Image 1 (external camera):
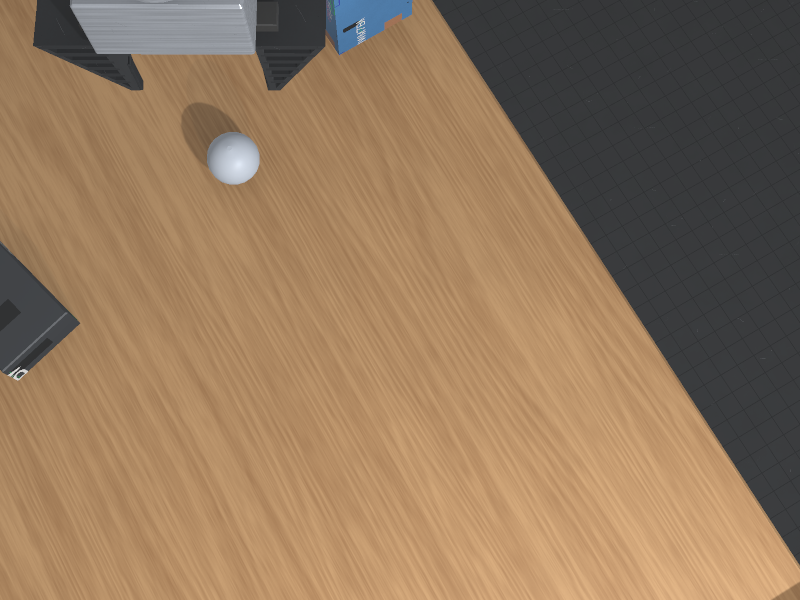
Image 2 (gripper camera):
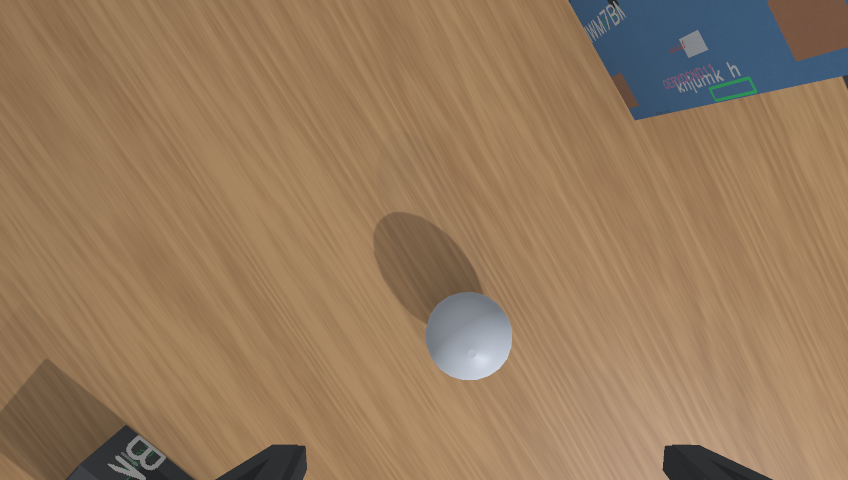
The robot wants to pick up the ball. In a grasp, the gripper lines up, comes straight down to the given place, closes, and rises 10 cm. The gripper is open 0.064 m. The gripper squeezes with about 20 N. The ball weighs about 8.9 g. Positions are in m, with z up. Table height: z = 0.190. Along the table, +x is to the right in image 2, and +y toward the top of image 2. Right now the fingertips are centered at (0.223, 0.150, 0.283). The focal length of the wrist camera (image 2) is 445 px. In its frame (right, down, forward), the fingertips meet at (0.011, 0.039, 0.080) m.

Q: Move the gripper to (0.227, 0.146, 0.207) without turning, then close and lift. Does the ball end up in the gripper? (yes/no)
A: yes

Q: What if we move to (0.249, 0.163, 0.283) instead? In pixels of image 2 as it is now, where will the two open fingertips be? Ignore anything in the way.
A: (447, 395) and (818, 395)

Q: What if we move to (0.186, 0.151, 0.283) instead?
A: (101, 449) and (449, 449)
